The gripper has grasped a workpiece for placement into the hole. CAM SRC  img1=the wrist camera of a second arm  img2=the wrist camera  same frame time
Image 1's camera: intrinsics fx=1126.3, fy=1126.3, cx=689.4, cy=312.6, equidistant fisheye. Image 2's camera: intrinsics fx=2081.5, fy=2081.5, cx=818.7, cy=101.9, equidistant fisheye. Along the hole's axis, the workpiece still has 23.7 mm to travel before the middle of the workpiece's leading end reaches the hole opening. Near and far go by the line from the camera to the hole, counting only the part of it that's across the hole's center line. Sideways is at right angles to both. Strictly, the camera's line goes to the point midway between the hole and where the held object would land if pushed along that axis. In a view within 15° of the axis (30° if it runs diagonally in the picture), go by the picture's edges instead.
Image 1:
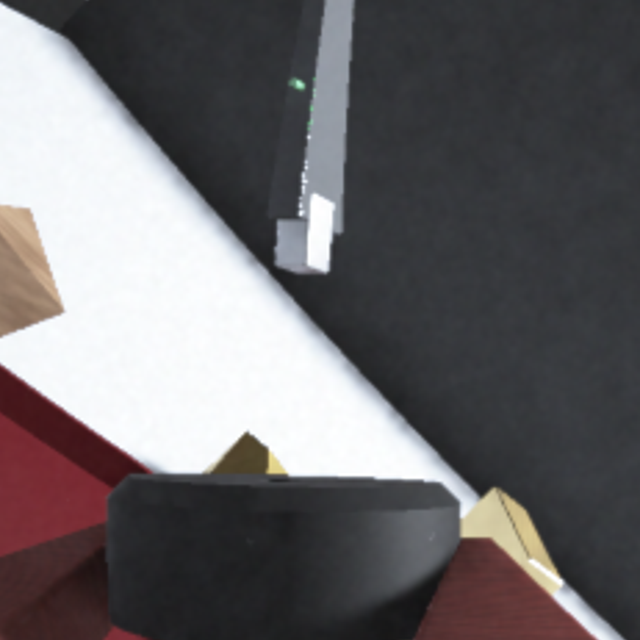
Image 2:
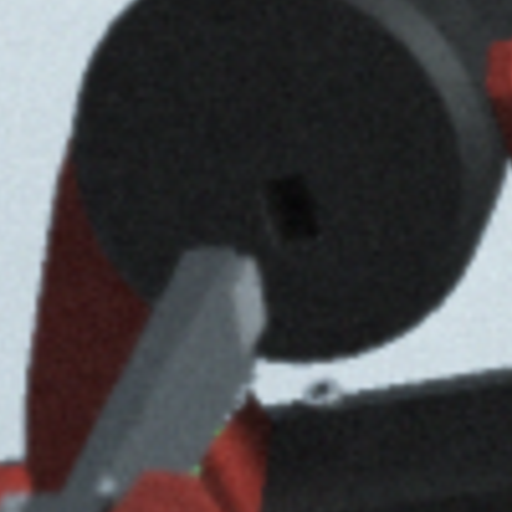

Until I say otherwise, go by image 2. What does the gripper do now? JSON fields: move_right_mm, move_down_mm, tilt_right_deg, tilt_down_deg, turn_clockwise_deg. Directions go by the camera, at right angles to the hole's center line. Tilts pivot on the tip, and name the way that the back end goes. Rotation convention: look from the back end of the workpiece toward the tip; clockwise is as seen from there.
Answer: {"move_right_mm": -1.5, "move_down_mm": 1.7, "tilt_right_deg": -2, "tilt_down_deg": 0, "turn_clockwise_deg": -7}

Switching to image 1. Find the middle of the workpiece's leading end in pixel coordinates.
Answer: (301, 269)

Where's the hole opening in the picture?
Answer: (277, 480)

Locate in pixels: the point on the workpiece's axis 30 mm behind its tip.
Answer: (327, 18)

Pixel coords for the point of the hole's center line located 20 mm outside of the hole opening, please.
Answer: (281, 300)

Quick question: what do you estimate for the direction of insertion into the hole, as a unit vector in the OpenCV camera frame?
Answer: [0.00, 0.99, -0.11]

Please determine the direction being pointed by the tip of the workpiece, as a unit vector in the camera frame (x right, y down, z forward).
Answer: [-0.03, 0.99, -0.12]

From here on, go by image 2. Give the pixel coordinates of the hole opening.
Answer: (288, 211)

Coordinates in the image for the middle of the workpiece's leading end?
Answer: (236, 291)

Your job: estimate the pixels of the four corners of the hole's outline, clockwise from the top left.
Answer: (257, 183), (302, 175), (320, 239), (275, 247)

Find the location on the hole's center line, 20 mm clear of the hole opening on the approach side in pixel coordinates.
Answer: (233, 293)

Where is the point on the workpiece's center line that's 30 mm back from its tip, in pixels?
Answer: (139, 452)

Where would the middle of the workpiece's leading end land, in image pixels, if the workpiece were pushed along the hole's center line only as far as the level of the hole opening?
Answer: (302, 194)

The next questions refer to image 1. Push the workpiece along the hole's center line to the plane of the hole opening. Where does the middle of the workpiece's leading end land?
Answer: (296, 480)
